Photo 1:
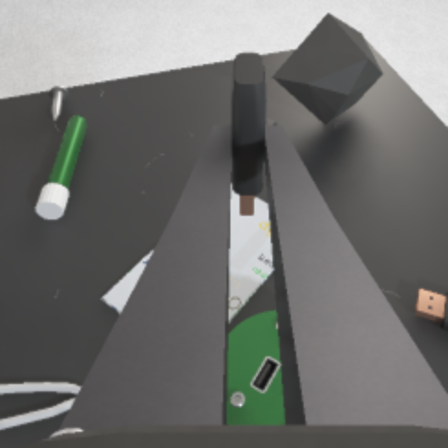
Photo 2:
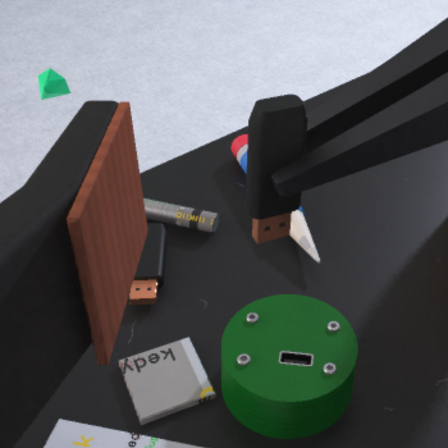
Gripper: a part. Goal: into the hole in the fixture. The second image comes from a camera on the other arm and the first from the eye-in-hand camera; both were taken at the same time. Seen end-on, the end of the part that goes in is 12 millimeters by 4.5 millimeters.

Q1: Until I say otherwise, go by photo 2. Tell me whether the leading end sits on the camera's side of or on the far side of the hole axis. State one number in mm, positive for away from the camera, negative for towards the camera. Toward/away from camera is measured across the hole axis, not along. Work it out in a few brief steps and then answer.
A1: Photo 2: leading end at [271, 235], hole at [296, 358]
Photo 1: leading end at [246, 201], hole at [265, 374]
Let g be the gap along the axis, d the offset away from photo 2's camera, and s the offset to the right in photo 2
s ≈ -11.8 mm
In photo 2 it looks 38.8 mm out along the axis: 0.64 g + 0.77 d + 0.02 s = 38.8
In photo 1 it looks -10.3 mm across the axis (right is positive): 0.94 d - 0.35 s = -10.3
Solving: g = 79.5 mm, d = -15.4 mm
So: -15.4
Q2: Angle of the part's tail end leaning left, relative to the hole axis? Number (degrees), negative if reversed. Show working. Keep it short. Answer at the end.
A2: Leading end at [271, 235]
50 mm back along its center line: [279, 108]
If it were straight, that would be at [276, 108]
The difference has a component of 3.0 px right
At about 3.36 px/mm, that's 3.0 / 3.36 = 0.9 mm
Its tail end leans asin(0.9 / 50) = 1° that way, so its leading end points left
So: -1
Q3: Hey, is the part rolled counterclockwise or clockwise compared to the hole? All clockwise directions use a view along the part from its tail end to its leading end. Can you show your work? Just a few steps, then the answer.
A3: Across its leading end, its midline runs from [254, 240] to [287, 231]
Matched to the hole, that would run from [253, 233] to [288, 237]
So it's rolled about 32° counterclockwise
So: counterclockwise
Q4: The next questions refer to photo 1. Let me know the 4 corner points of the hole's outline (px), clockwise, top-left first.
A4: [267, 357], [279, 364], [263, 391], [251, 384]
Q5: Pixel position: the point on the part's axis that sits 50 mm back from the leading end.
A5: [248, 73]
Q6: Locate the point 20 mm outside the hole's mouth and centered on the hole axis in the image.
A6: [267, 347]
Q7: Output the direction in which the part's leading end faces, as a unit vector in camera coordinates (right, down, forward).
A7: [0.00, 0.76, 0.65]
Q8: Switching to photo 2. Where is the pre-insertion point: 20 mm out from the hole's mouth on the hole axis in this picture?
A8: [298, 324]
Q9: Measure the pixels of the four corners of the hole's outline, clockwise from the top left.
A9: [281, 352], [311, 355], [310, 365], [280, 361]
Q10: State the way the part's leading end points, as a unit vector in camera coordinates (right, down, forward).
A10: [-0.09, 0.83, 0.55]
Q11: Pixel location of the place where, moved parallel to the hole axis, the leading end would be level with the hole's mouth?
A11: [265, 388]
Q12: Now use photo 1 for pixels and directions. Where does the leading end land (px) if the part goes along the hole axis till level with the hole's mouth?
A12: [243, 332]
